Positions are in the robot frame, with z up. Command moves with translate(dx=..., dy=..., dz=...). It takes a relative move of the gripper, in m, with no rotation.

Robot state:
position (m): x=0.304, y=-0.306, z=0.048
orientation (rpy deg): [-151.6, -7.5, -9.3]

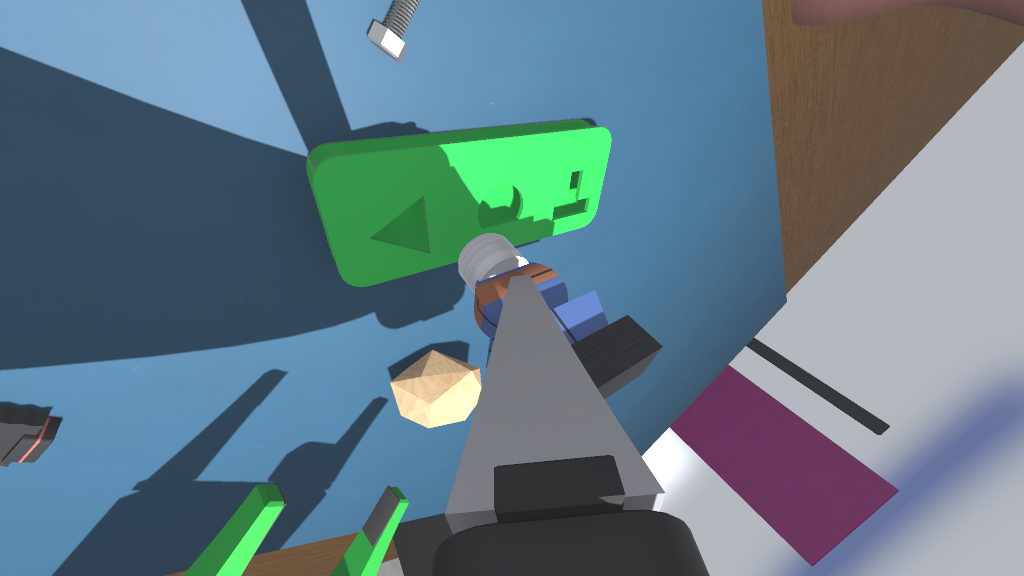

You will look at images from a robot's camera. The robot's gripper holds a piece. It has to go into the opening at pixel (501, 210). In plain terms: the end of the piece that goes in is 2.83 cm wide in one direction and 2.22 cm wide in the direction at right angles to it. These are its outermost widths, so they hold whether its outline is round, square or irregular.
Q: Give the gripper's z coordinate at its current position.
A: 0.048 m

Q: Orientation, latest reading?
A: [-151.6, -7.5, -9.3]
